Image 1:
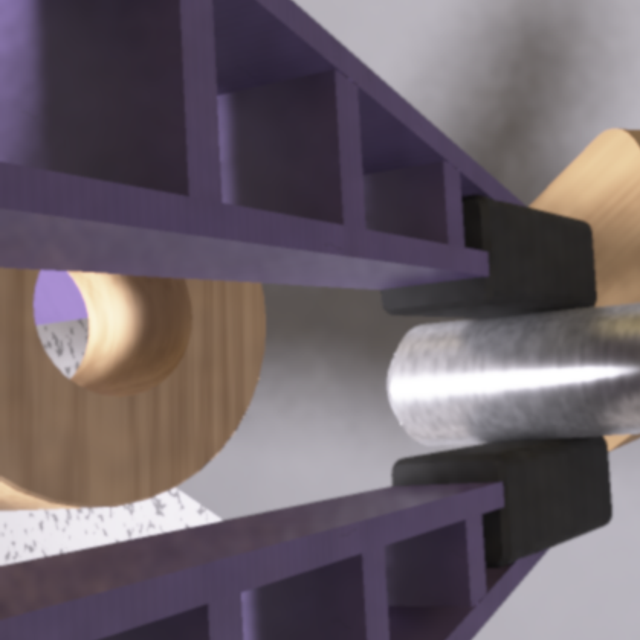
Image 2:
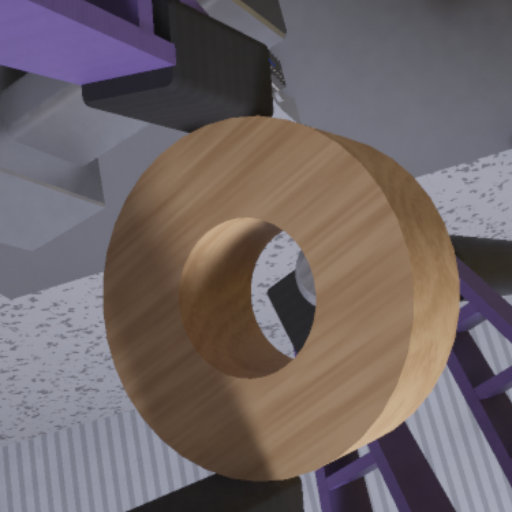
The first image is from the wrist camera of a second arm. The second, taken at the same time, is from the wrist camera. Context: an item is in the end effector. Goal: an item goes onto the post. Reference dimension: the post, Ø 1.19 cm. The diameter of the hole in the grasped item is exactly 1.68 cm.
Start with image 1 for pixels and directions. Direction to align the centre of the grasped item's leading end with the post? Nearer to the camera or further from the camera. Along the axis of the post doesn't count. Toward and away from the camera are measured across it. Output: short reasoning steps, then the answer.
Image 1: leading end at [120, 311], post at [413, 386]
Image 2: leading end at [310, 292], post at [321, 271]
Let g be the gap along the axis, d the offset away from image 1's camera, and s the offset downward in image 1
s ≈ -10.2 mm
In image 1 it looks 26.6 mm out along the axis: 0.81 g - 0.59 d - 0.04 s = 26.6
In image 2 it looks 2.5 mm across the axis (down is positive): -0.89 d + 0.46 s = 2.5
Solving: g = 26.4 mm, d = -8.1 mm
So: further

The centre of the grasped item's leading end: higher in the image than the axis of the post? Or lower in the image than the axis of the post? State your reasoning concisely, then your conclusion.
Leading end at [120, 311], post at [413, 386]
Gap along the axis ≈ 26.6 mm
Pushed straight on, it lands at [346, 283]
Its miss has a component of 107.8 px toward the top of the picture
Scale that way ≈ 10.61 px/mm
Offset = 107.8 / 10.61 = 10.2 mm
So: higher
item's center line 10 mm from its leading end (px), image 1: [43, 319]
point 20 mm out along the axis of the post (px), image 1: [249, 399]
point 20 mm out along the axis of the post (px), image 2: [251, 273]
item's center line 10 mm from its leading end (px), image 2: [266, 296]
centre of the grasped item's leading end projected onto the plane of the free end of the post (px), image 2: [396, 286]

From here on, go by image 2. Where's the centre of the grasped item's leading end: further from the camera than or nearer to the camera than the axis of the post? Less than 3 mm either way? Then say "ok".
nearer

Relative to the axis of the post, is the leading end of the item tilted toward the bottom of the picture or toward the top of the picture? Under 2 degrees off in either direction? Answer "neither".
neither
